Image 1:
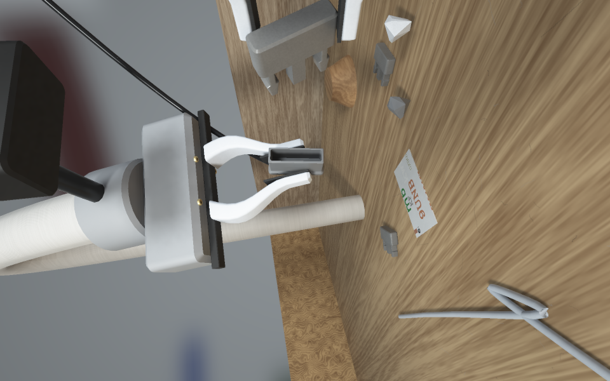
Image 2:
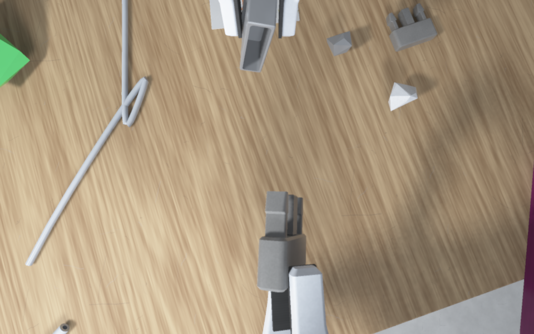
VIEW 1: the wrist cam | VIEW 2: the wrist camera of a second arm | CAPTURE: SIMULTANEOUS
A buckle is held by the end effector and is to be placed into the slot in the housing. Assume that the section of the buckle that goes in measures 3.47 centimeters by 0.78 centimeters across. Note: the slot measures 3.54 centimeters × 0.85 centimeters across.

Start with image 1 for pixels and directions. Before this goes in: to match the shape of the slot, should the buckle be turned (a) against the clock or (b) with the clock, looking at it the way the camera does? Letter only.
b
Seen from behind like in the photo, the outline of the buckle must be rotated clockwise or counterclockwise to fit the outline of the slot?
clockwise
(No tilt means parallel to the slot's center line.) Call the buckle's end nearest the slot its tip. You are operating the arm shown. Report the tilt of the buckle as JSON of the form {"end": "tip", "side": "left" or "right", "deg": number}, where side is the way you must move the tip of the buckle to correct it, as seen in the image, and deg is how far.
{"end": "tip", "side": "left", "deg": 2}
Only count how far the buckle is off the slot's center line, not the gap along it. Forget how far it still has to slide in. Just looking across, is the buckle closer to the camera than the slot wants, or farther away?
farther away
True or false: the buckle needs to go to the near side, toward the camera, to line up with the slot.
True
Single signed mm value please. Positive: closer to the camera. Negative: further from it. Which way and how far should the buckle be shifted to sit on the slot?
17.8
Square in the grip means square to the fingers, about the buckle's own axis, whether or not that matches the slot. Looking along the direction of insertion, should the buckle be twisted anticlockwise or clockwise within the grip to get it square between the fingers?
clockwise
